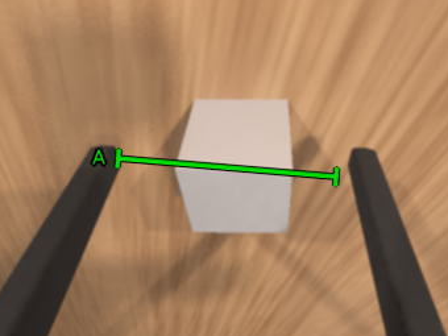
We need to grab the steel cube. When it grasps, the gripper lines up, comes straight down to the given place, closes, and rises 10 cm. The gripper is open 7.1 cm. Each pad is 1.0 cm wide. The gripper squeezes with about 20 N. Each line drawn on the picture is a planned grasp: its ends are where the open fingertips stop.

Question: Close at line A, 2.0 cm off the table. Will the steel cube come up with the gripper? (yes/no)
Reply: yes
